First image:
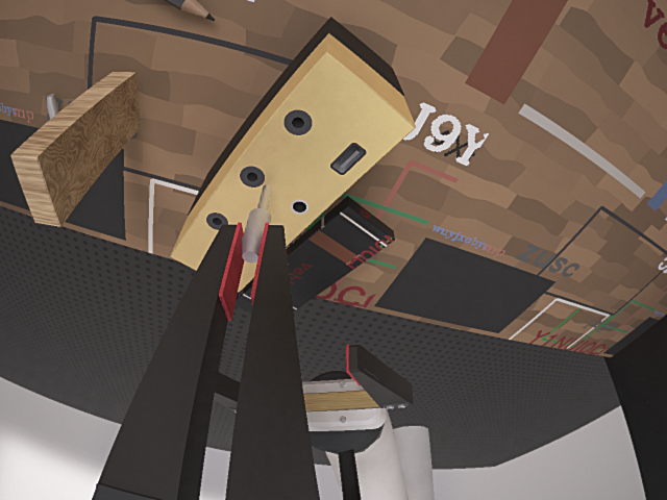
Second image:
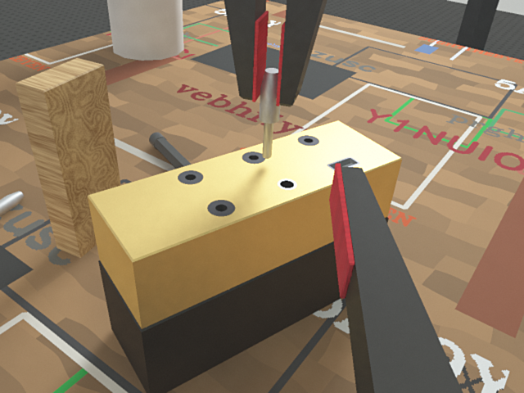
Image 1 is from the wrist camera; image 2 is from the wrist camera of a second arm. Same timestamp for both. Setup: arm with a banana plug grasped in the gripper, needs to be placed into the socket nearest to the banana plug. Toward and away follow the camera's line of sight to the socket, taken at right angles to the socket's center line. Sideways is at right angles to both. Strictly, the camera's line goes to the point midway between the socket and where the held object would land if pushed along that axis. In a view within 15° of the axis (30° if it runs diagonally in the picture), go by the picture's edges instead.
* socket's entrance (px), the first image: [252, 177]
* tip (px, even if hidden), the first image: [267, 188]
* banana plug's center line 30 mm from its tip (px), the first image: [254, 239]
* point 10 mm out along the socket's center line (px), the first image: [247, 191]
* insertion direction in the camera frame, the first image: [0.01, -0.70, 0.71]
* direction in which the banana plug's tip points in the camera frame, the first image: [0.02, -0.71, 0.71]
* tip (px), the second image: [266, 157]
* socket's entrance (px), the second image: [253, 157]
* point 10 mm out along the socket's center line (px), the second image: [254, 137]
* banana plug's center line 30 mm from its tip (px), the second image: [270, 90]
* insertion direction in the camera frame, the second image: [-0.05, 0.81, 0.58]
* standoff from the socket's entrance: 3.4 mm
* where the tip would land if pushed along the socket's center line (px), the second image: [266, 163]
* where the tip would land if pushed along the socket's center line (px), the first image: [268, 183]
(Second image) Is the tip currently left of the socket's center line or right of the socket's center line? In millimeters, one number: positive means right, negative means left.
5.6
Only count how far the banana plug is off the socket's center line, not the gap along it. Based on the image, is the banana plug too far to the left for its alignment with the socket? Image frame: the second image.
No
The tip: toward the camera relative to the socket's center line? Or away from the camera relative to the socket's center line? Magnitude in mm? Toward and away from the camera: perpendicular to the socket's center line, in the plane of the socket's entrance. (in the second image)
toward, 4.6 mm
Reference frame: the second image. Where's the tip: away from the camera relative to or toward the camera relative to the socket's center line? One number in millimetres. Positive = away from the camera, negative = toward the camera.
-4.6
